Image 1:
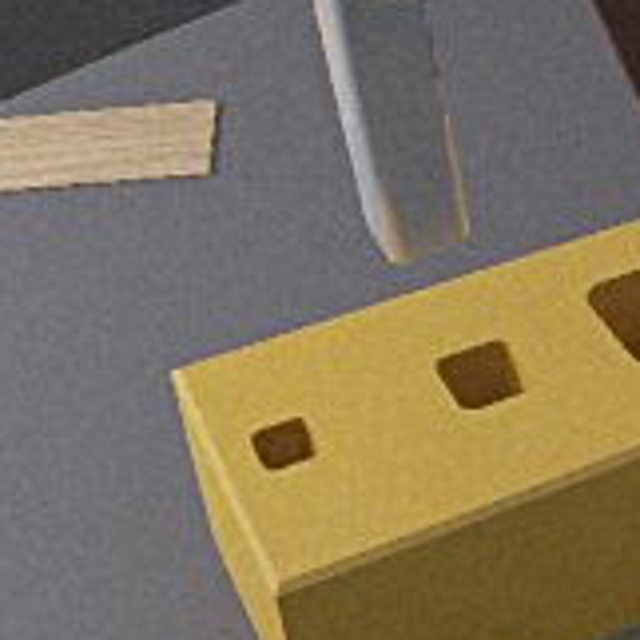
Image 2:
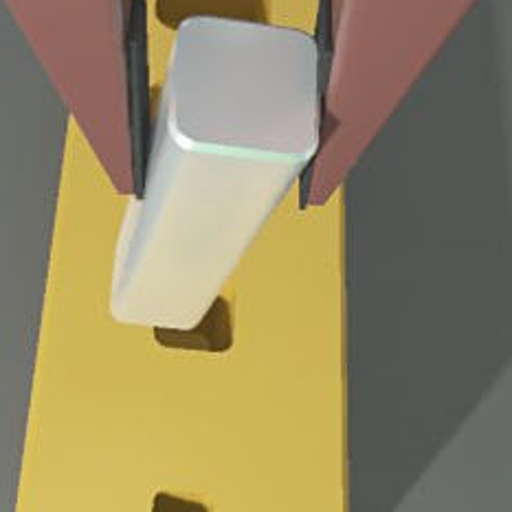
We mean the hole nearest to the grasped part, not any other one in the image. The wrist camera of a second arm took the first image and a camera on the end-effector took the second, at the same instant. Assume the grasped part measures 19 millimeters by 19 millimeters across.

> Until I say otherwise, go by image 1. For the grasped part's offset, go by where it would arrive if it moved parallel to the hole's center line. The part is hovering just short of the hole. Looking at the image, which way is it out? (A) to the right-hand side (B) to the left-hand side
B

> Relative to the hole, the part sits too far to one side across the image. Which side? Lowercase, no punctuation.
left

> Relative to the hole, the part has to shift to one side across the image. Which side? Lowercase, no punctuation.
right

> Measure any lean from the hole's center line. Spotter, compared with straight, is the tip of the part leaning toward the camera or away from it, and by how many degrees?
Away from the camera, 3°

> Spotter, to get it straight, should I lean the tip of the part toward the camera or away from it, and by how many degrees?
Toward the camera, 3°

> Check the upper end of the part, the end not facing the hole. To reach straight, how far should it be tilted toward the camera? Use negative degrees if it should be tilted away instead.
-3°

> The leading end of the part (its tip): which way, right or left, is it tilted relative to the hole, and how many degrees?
Right, 6°

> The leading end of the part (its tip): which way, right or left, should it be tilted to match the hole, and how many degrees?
Left, 6°

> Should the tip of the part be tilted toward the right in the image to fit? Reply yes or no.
no

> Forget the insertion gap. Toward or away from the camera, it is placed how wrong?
Too far away from the camera

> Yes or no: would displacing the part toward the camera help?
Yes

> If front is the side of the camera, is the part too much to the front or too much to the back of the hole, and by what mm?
Too much to the back, 8.3 mm.
